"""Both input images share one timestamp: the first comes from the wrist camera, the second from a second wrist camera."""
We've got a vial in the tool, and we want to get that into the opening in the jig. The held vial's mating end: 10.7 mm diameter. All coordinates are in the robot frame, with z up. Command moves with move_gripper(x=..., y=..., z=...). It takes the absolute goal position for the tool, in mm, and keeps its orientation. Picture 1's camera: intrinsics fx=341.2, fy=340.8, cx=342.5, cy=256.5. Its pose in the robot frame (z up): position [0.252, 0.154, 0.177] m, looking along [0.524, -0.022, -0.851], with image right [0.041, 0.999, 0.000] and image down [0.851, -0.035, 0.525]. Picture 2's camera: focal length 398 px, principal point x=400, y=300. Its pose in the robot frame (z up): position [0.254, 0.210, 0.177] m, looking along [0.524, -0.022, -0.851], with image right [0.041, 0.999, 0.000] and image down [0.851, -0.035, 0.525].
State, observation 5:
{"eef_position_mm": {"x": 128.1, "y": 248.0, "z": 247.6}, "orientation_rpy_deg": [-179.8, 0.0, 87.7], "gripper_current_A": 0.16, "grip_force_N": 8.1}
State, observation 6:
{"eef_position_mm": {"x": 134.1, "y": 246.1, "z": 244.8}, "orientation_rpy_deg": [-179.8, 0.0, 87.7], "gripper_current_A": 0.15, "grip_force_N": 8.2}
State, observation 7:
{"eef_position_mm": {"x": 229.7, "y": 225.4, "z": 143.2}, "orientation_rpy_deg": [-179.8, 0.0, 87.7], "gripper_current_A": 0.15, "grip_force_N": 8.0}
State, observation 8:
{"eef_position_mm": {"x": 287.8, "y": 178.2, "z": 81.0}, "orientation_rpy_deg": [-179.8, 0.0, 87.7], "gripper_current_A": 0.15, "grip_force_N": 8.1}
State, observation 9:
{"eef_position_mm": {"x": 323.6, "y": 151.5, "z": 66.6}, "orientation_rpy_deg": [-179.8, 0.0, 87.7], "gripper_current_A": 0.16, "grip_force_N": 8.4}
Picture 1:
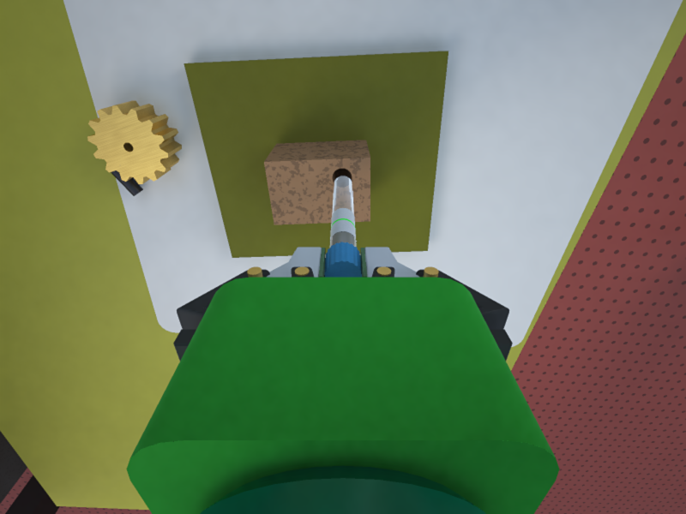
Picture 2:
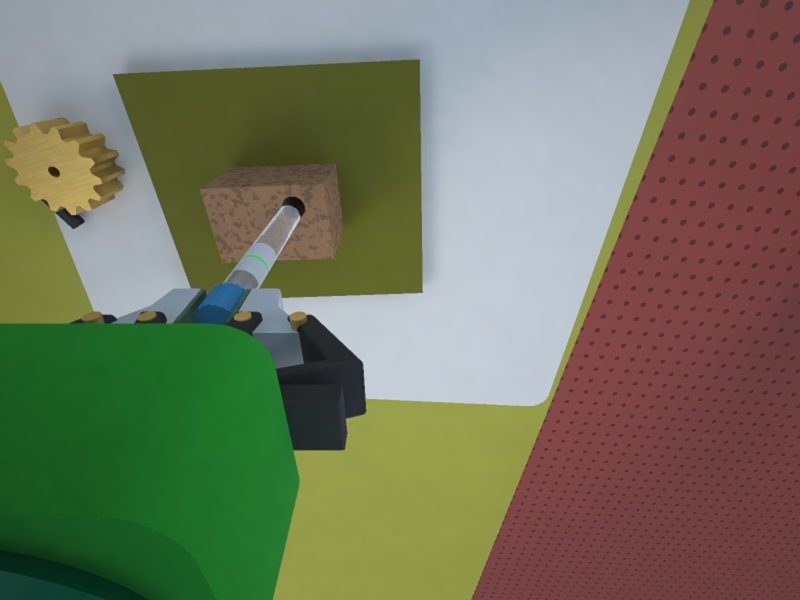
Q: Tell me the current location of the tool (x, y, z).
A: {"x": 323.6, "y": 151.5, "z": 66.6}

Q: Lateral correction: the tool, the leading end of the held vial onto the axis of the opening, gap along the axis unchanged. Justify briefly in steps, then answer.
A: Now at {"x": 323.6, "y": 151.5, "z": 66.6}
Move by {"x": -0.1, "y": -0.6, "z": 0.0}
x: 323.6 - 0.1 = 323.5
y: 151.5 - 0.6 = 150.9
z: 66.6 + 0.0 = 66.6
=> move_gripper(x=323.5, y=150.9, z=66.6)

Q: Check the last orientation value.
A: [-179.8, 0.0, 87.7]

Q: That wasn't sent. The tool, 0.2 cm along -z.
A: move_gripper(x=323.6, y=151.5, z=64.6)
